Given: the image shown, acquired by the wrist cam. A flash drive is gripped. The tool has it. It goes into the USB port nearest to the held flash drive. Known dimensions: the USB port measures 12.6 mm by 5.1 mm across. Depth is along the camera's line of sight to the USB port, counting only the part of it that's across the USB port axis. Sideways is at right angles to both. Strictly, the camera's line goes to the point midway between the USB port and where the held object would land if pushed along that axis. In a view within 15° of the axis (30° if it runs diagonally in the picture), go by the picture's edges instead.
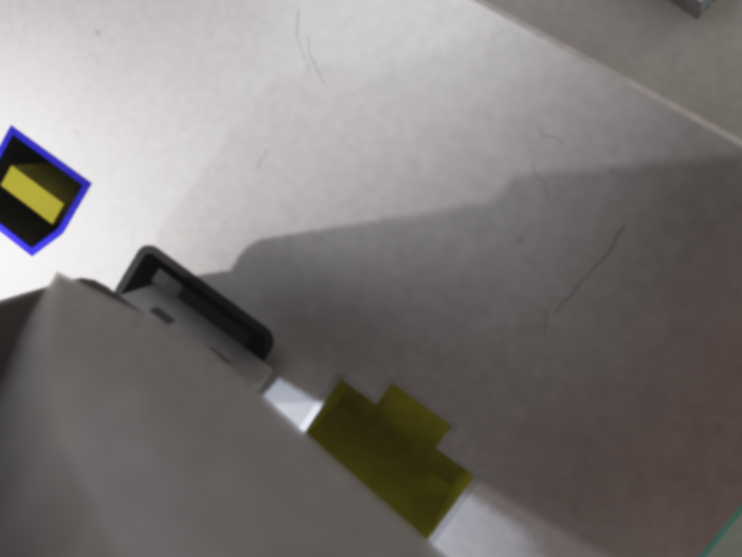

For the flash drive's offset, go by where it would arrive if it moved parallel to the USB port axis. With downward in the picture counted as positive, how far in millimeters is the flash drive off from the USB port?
+2.4 mm
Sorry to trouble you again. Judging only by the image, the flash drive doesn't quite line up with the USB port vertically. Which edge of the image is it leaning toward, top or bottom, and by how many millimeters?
Bottom, 2.4 mm
